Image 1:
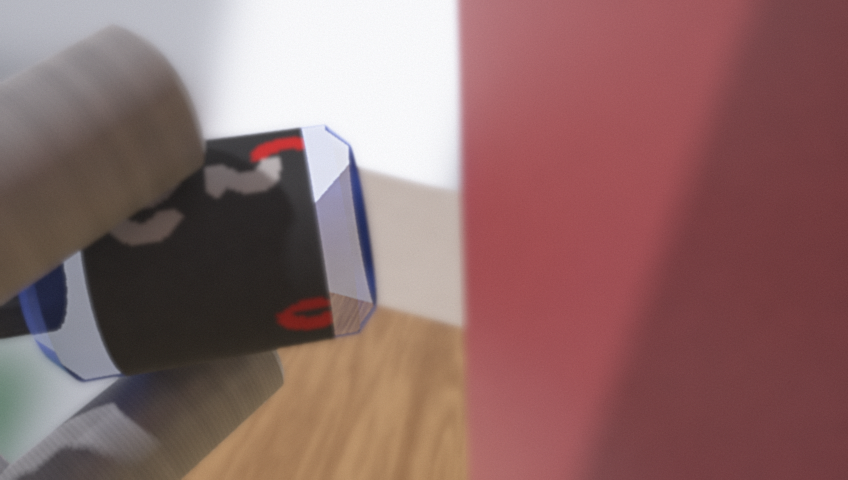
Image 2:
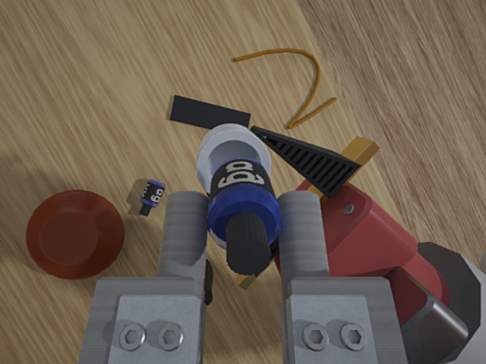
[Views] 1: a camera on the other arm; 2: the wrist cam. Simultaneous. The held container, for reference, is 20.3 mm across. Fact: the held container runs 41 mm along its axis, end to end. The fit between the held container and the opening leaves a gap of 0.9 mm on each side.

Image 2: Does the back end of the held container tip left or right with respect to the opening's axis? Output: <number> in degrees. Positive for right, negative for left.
-5

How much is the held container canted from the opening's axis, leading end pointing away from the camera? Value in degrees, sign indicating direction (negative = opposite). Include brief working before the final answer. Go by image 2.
Leading end at [240, 181]
30 mm back along its center line: [245, 230]
If it were straight, that would be at [251, 216]
The difference has a component of 12.2 px farther from the camera
At about 3.52 px/mm, that's 12.2 / 3.52 = 3.5 mm
Its back end leans asin(3.5 / 30) = 7° that way, so its leading end points closer to the camera
=> -7

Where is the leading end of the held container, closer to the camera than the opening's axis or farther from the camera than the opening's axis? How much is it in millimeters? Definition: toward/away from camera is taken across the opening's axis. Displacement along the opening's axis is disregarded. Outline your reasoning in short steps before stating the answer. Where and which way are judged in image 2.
Image 2: leading end at [240, 181], opening at [234, 167]
Image 1: leading end at [362, 226], opening at [492, 218]
Let g be the gap along the axis, d the offset away from image 2's camera, and s the offset to the right in image 2
s ≈ 0.5 mm
In image 2 it looks 5.3 mm out along the axis: 0.26 g + 0.96 d - 0.01 s = 5.3
In image 1 it looks 12.4 mm out along the axis: 0.98 g - 0.16 d - 0.09 s = 12.4
Solving: g = 13.0 mm, d = 2.0 mm
=> farther, 2.0 mm

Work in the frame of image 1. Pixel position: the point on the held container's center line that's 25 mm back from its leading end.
[91, 268]

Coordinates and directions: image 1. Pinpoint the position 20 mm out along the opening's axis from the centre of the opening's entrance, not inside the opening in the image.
[290, 222]

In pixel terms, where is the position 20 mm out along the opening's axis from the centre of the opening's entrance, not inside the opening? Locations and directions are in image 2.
[238, 183]

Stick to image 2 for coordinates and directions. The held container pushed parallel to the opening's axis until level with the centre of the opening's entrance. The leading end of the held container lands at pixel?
[236, 172]

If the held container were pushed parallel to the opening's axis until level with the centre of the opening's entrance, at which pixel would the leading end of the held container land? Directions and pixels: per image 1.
[496, 223]

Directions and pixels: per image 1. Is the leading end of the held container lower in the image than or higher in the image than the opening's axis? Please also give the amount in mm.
lower, 0.5 mm

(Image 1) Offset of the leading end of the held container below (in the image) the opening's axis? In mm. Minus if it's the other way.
0.5
